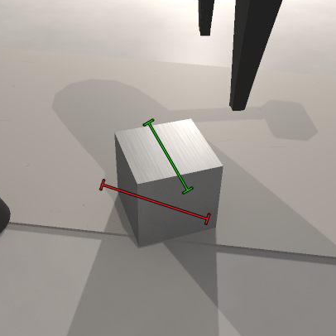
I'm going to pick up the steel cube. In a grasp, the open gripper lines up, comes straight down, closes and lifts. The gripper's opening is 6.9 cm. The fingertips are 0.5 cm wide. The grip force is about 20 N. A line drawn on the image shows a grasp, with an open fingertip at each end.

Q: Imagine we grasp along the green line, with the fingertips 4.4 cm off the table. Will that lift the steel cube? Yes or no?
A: Yes
